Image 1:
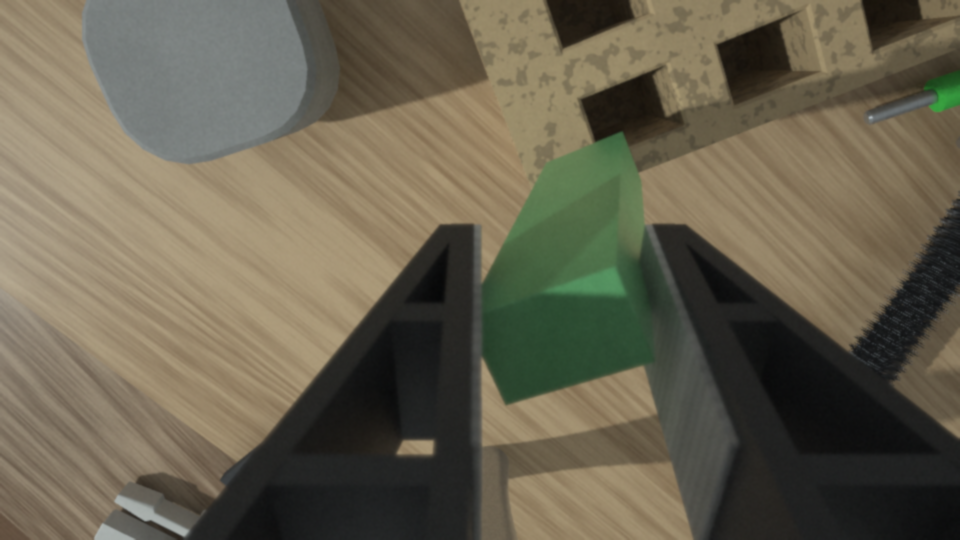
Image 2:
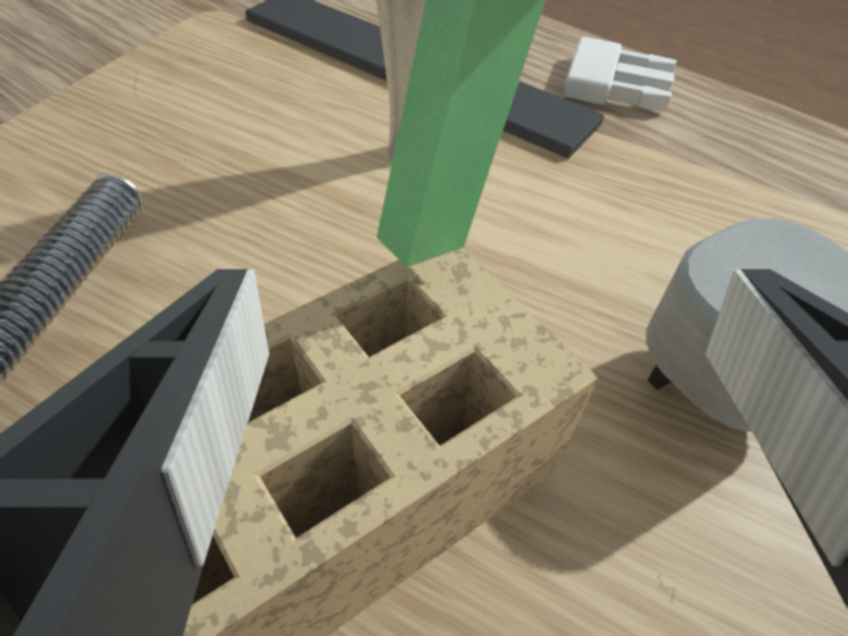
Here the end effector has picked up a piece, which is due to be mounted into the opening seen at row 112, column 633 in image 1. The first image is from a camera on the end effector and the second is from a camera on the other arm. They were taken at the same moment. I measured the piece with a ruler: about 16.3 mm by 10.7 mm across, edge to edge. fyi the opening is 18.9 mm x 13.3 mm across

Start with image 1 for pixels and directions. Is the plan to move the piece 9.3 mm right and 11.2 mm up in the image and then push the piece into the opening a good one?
Not yet. Tilt the piece's back end 11.4 deg right and 4.3 deg up in the image, pivoting on its tip. Turn it 2.4 deg clockwise, as seen from its back end. Then make that move, and slide it straight in.

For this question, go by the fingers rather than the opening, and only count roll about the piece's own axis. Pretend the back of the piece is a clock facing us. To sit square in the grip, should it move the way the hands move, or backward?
It should move the way the hands move, 24.6°.

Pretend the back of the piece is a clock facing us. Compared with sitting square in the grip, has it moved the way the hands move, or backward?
It has moved backward, 24.6°.
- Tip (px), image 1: (593, 171)
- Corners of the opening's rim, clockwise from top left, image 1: (580, 99), (667, 64), (685, 125), (601, 158)
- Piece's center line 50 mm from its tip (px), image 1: (576, 251)
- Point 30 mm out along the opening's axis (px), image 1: (671, 123)
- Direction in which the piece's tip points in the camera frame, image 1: [0.20, -0.35, 0.92]
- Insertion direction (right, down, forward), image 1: [0.00, -0.28, 0.96]
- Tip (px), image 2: (420, 243)
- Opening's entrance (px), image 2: (389, 314)
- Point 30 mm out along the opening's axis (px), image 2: (389, 207)
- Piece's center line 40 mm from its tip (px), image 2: (469, 62)
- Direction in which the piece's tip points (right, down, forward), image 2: [-0.21, 0.71, 0.67]
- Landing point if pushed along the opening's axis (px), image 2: (419, 271)
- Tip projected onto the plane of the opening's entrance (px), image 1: (586, 165)

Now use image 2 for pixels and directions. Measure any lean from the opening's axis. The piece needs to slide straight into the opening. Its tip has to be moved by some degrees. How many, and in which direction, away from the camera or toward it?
7.1 degrees, away from the camera.

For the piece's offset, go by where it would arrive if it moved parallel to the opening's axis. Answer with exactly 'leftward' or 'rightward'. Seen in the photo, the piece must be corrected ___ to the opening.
leftward

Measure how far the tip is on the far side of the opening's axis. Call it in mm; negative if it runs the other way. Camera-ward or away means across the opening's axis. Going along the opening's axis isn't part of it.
+13.1

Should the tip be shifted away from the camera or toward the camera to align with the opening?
Toward
